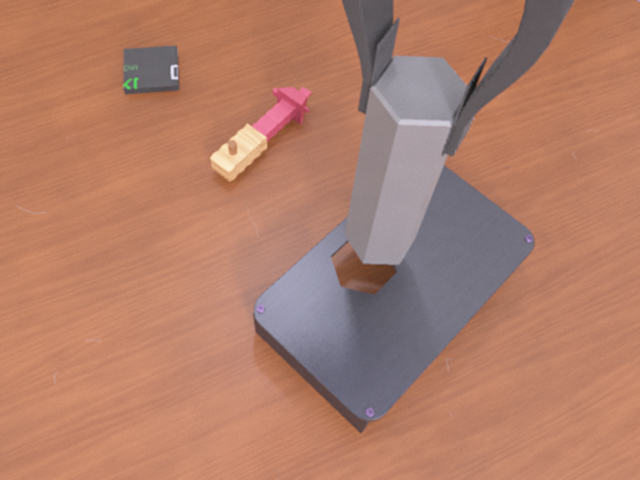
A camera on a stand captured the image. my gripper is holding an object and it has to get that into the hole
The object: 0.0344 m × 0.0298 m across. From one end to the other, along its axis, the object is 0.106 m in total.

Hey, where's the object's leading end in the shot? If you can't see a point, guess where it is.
(379, 237)

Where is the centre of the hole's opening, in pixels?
(363, 264)

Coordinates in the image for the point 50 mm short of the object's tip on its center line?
(395, 180)

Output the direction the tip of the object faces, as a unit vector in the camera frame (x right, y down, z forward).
[-0.04, 0.46, 0.89]

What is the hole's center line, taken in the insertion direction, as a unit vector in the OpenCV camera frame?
[-0.04, 0.46, 0.89]

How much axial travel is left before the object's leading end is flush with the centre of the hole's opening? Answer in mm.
19.7 mm

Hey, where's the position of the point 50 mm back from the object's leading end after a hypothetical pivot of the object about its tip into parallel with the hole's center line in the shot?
(395, 180)

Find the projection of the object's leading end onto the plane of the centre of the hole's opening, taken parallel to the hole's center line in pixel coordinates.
(374, 255)

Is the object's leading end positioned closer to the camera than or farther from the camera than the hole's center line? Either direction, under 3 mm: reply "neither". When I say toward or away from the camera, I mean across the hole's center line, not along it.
Farther

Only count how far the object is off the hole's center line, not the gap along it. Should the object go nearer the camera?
Yes

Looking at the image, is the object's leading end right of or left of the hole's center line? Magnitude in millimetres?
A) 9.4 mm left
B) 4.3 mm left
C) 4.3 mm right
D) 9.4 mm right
C

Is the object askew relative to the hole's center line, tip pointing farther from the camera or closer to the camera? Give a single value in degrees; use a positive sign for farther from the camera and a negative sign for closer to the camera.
0

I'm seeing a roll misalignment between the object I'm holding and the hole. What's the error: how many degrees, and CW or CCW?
13° CCW
